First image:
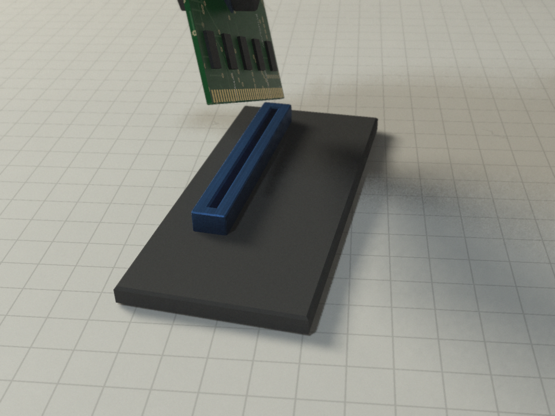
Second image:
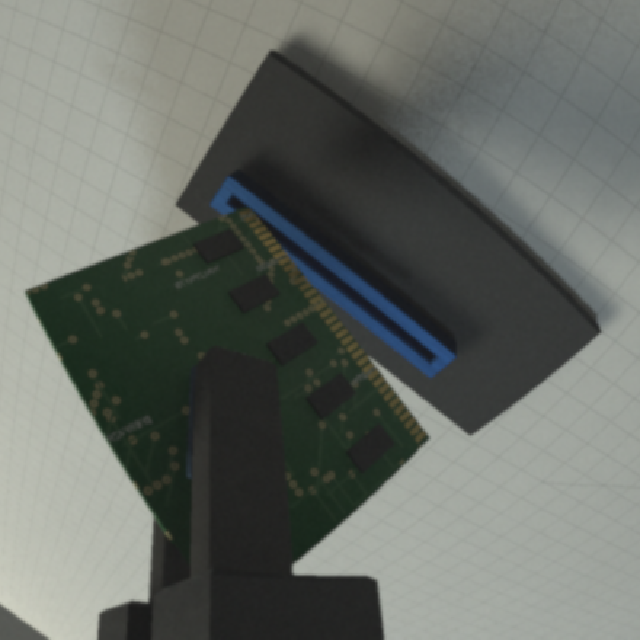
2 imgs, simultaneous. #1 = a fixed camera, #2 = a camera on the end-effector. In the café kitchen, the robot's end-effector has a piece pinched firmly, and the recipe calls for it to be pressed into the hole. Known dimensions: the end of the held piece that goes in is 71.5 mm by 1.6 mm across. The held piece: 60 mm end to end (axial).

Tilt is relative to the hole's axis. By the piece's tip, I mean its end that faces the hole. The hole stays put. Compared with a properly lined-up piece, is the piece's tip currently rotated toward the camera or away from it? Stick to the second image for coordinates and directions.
The tip is rotated 11° toward the camera.

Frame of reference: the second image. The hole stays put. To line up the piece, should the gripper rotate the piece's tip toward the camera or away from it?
Rotate the tip 11° away from the camera.

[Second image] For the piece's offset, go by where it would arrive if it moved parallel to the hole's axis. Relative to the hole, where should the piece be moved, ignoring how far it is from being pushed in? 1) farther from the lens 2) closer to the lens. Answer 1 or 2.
1

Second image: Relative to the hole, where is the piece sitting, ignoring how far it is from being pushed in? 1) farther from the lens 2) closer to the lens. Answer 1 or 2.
2

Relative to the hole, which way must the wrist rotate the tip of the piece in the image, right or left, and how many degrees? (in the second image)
Left, 27 degrees

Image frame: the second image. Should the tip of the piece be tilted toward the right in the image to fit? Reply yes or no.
no

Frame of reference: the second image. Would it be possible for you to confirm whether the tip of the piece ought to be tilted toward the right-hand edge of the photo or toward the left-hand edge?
It ought to be tilted toward the left-hand edge.

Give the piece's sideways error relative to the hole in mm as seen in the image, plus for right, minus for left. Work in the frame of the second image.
+3 mm
